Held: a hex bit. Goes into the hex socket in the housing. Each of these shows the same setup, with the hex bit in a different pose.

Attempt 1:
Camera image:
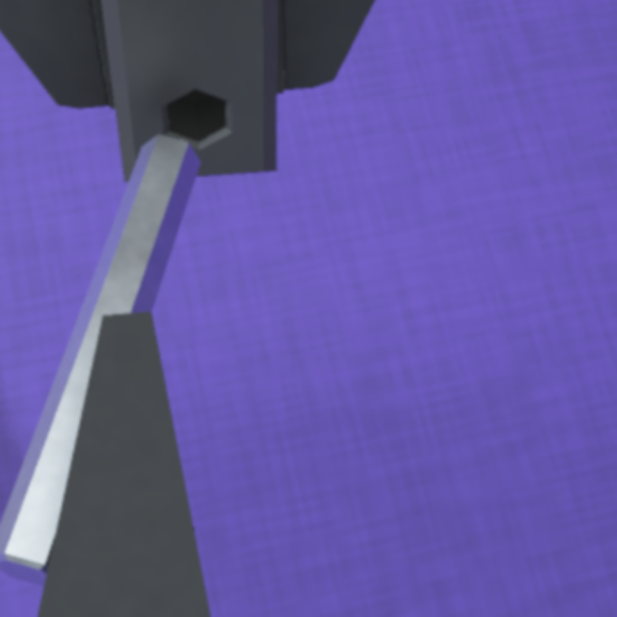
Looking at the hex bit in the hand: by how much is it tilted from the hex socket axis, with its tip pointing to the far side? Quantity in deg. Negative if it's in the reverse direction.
-10
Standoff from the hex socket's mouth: 5 mm

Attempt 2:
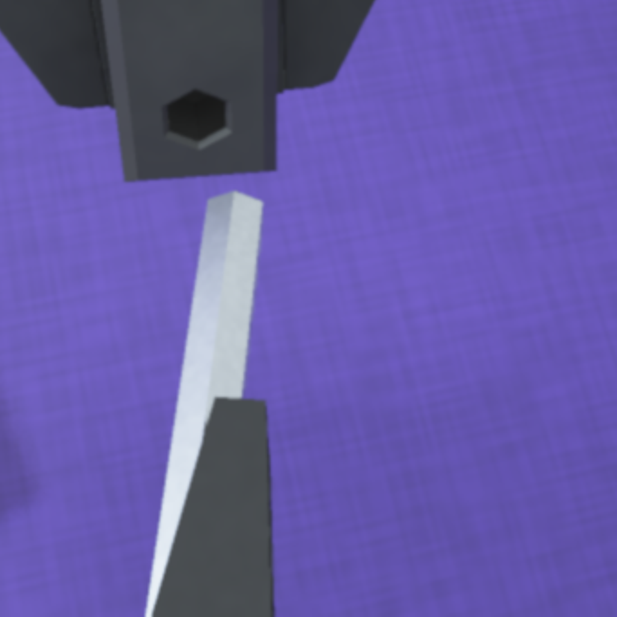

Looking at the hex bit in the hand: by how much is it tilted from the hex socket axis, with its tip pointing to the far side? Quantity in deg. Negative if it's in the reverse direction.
-9
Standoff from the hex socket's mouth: 11 mm

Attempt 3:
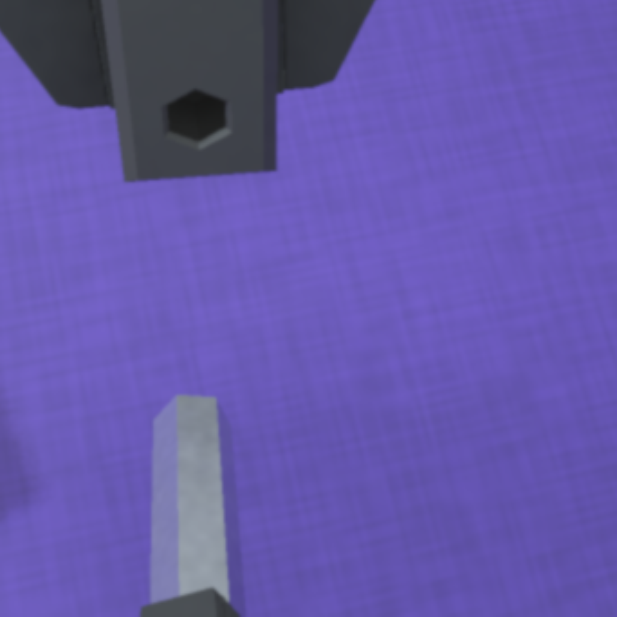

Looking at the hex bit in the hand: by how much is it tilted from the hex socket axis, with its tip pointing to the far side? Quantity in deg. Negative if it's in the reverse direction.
15
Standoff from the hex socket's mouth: 37 mm

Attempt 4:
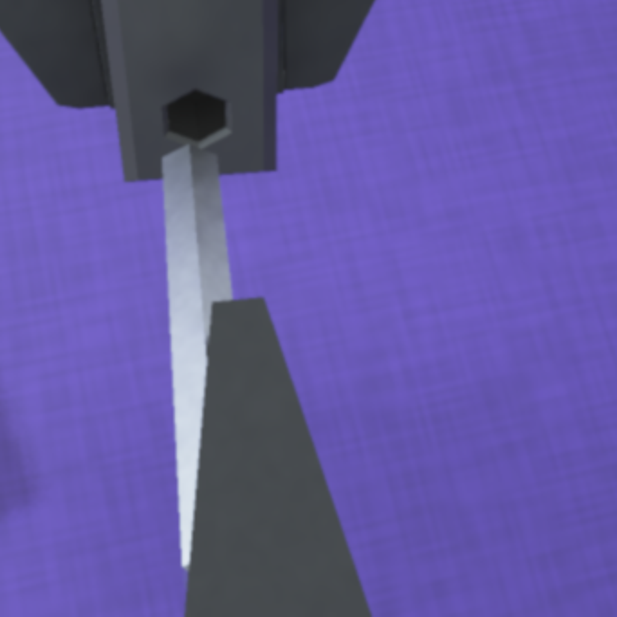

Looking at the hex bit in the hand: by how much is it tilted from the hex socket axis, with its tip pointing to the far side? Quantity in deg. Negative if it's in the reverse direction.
0
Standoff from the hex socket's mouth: 8 mm

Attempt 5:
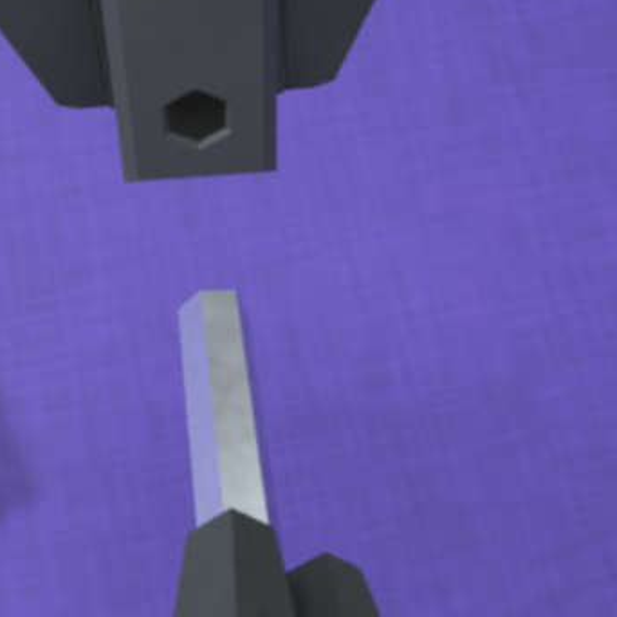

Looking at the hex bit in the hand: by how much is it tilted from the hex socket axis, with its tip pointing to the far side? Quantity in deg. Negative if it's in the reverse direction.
-2
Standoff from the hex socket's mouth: 26 mm
